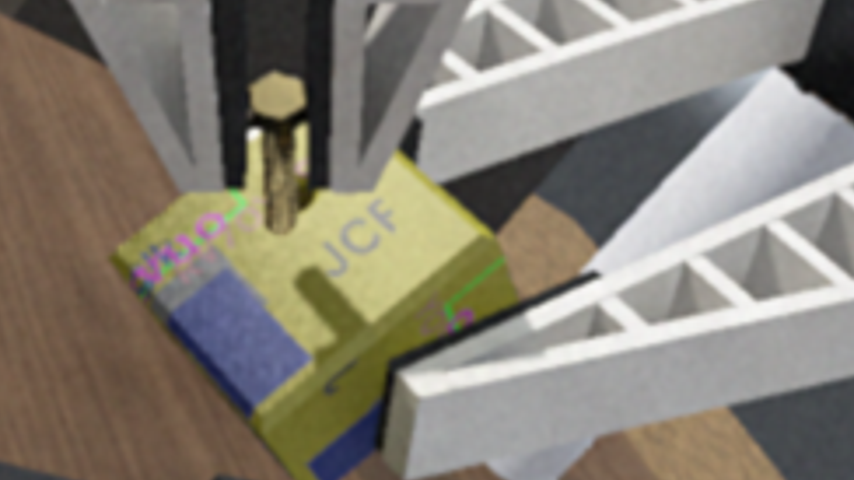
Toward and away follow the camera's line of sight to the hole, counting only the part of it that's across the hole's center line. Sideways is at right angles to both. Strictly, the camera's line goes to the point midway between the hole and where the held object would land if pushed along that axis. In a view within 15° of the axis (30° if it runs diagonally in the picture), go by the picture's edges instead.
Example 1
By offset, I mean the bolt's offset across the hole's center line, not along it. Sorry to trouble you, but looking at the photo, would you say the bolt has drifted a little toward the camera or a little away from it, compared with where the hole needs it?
toward
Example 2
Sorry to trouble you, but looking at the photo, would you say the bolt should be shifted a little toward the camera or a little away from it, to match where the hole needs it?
away
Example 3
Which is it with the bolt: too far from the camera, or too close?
Too close to the camera, 6 mm.
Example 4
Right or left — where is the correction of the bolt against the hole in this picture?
Right
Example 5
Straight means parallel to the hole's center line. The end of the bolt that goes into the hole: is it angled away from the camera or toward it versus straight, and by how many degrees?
Away from the camera, 8°
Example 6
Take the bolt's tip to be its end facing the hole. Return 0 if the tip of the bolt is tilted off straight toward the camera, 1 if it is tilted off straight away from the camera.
1
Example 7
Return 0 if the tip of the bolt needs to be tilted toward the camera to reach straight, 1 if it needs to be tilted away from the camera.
0
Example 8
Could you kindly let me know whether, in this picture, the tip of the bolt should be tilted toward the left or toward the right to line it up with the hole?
The tip should be tilted toward the right.
